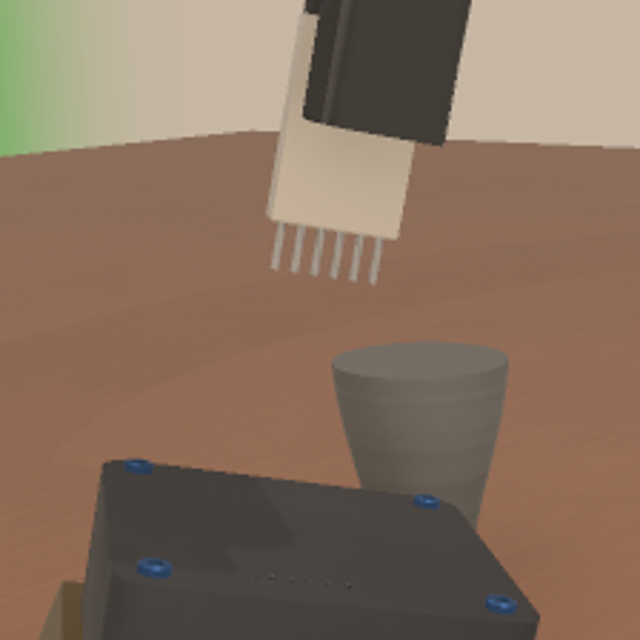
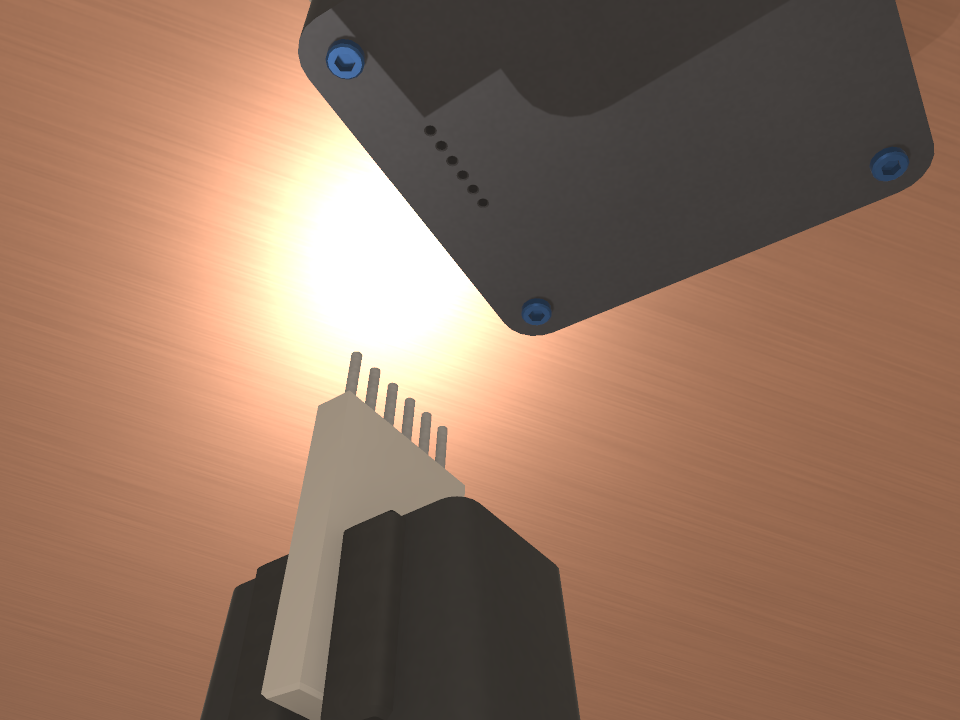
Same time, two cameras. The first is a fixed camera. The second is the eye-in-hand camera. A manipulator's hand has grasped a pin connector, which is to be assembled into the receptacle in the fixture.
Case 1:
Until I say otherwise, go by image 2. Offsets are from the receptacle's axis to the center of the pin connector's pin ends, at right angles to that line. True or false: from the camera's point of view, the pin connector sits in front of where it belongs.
True
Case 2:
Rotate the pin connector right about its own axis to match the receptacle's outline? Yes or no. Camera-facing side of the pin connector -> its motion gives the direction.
yes
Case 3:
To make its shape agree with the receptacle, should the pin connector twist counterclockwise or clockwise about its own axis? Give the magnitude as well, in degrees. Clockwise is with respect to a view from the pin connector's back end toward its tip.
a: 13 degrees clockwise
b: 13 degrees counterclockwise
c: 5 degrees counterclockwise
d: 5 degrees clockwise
d
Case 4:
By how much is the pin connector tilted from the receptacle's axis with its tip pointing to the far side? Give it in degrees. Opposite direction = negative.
-1
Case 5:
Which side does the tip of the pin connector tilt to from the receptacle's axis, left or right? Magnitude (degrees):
right, 1 degree
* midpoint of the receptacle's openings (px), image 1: [301, 581]
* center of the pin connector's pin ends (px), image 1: [323, 275]
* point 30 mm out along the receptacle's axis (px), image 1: [340, 361]
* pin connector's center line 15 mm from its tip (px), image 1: [344, 158]
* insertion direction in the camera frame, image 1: [-0.19, 0.97, 0.18]
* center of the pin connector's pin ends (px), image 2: [401, 393]
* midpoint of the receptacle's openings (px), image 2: [457, 168]
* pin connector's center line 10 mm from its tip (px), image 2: [391, 481]
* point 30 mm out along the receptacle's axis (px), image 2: [449, 333]
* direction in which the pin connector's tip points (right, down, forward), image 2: [0.03, -0.73, 0.68]
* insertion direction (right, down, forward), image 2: [0.01, -0.72, 0.69]
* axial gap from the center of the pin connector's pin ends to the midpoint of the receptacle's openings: 41 mm
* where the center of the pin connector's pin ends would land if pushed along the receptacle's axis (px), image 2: [424, 149]
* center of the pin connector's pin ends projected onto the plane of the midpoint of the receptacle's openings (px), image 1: [270, 582]
